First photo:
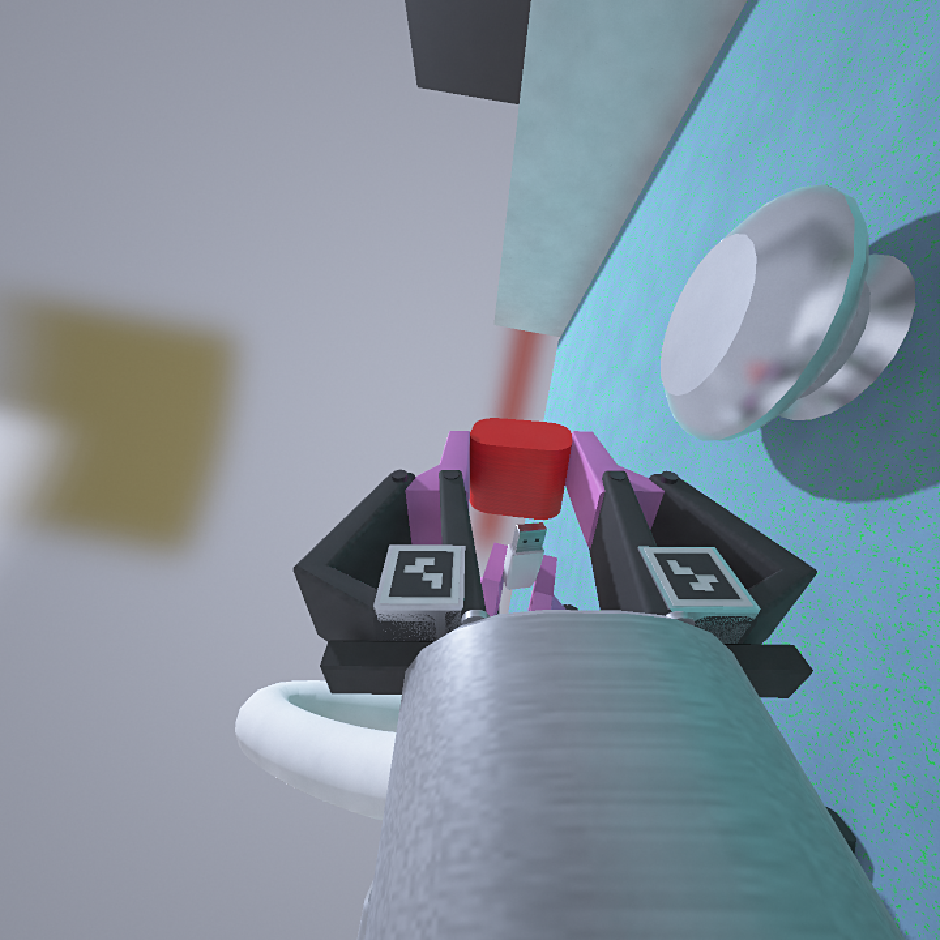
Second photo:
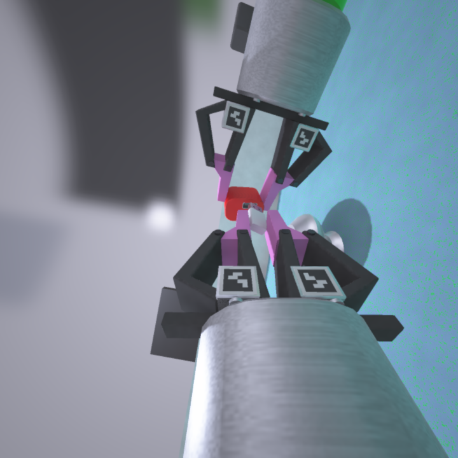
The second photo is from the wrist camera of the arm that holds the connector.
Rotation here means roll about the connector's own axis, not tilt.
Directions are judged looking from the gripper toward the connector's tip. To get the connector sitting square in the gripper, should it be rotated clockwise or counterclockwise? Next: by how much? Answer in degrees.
Counterclockwise, 29°
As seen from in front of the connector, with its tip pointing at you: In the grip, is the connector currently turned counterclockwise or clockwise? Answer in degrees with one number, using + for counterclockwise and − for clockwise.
29
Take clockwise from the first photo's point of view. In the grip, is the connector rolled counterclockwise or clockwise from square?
Counterclockwise
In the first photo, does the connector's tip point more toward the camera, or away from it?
Toward
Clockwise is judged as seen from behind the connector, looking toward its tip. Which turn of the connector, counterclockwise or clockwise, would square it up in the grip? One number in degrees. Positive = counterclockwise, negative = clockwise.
29
